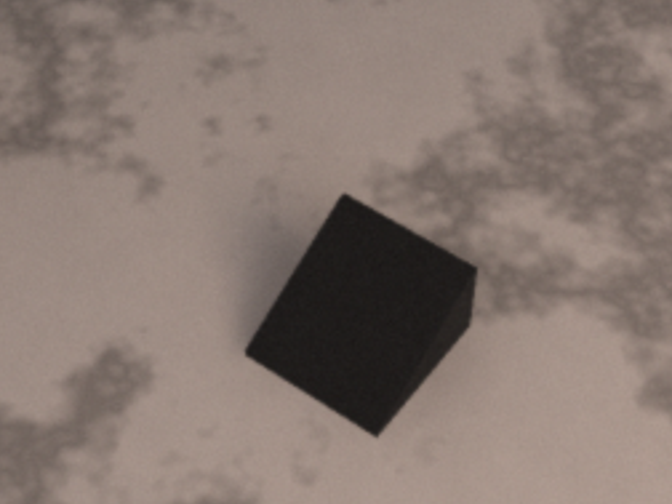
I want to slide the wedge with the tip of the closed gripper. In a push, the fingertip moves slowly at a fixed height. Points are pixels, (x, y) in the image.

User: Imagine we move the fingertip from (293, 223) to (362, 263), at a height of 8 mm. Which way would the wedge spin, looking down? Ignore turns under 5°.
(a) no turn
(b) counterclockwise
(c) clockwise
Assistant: c
